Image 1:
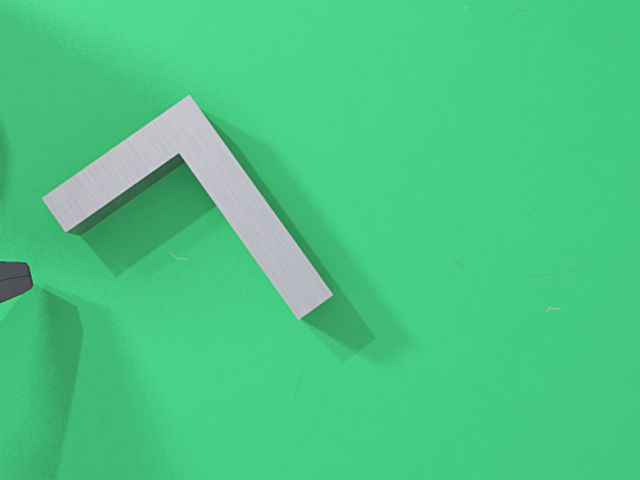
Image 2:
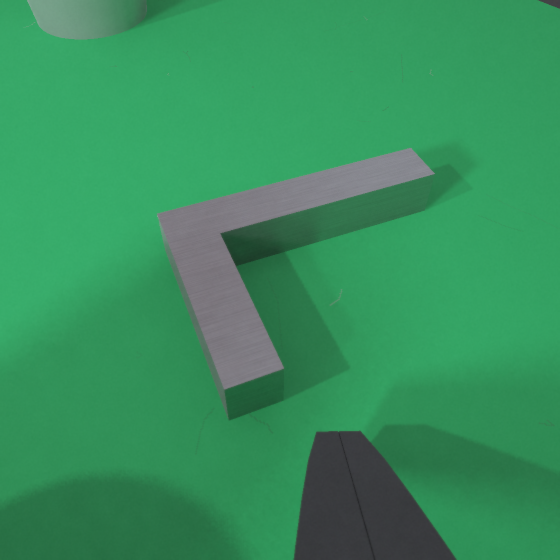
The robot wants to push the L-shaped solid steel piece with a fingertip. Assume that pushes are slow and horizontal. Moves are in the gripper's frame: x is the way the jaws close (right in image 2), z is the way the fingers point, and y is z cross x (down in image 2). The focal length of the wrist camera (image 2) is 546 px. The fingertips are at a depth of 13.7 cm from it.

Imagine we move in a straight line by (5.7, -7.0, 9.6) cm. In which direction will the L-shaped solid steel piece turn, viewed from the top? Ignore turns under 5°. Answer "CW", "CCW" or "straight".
straight
